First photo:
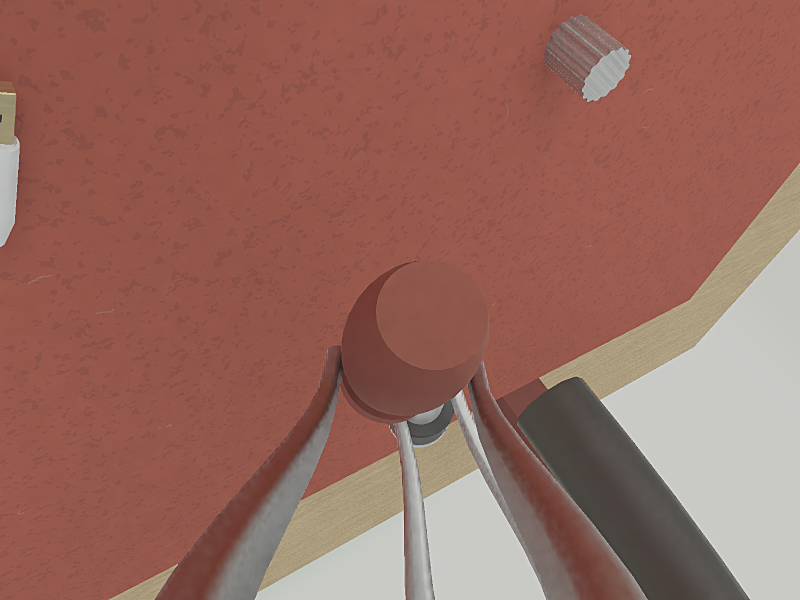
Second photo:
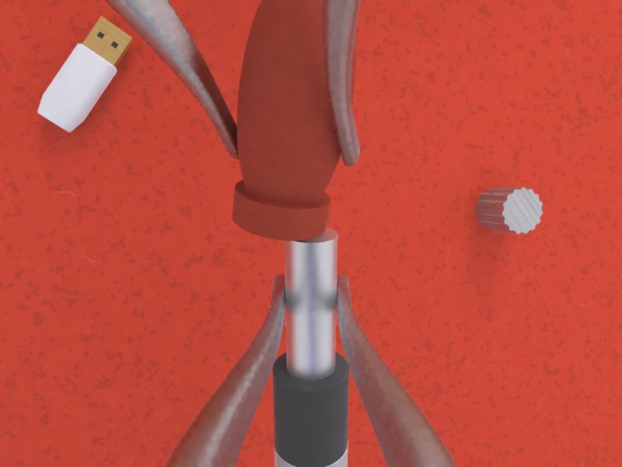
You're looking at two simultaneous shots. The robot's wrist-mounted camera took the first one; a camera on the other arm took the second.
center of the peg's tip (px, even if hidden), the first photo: [424, 378]
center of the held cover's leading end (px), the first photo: [388, 373]
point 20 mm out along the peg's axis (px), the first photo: [427, 361]
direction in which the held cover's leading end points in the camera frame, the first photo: [-0.15, 0.29, 0.94]
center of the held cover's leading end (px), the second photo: [279, 222]
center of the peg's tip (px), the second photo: [310, 233]
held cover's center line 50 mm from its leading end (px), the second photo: [307, 11]
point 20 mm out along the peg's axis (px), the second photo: [310, 154]
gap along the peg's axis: 2.0 mm
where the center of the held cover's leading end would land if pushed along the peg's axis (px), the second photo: [279, 229]
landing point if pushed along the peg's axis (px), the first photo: [388, 375]
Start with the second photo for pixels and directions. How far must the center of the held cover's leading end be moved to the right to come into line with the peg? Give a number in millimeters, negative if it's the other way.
8.0
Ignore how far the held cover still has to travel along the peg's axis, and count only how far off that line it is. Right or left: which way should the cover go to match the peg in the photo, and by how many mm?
Right, 8.0 mm
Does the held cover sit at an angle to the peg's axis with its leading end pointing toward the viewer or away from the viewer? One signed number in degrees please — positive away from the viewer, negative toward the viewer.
3
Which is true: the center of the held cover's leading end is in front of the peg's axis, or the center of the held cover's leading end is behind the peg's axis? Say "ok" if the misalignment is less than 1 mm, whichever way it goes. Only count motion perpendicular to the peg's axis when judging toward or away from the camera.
behind
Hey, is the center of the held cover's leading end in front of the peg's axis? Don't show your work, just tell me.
no
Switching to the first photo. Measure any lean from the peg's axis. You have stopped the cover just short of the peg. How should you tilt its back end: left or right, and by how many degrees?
Left, 9°
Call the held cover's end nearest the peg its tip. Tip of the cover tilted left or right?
Left
